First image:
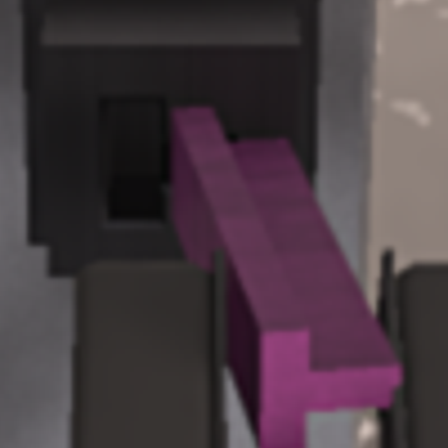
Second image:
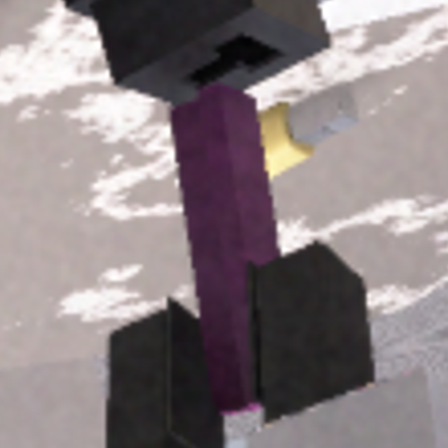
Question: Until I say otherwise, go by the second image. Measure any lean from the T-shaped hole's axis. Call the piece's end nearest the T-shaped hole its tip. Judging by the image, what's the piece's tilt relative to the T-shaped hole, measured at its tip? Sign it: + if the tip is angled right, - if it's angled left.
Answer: 8°
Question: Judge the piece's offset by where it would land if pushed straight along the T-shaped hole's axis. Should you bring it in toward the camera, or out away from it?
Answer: In toward the camera
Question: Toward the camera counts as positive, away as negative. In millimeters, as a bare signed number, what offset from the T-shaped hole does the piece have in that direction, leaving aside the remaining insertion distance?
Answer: -2.8
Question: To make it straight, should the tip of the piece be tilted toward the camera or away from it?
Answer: The tip should be tilted 3° away from the camera.
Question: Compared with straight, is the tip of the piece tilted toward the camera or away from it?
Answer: The tip is tilted 3° toward the camera.
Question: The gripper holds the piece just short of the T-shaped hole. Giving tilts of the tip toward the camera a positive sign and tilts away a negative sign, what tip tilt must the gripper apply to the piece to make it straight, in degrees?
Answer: -3°
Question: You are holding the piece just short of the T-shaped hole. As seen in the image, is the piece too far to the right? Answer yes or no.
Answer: No
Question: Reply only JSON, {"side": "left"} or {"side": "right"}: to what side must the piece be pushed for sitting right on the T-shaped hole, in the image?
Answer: {"side": "right"}
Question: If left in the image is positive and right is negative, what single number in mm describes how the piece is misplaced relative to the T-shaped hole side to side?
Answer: +3.3 mm
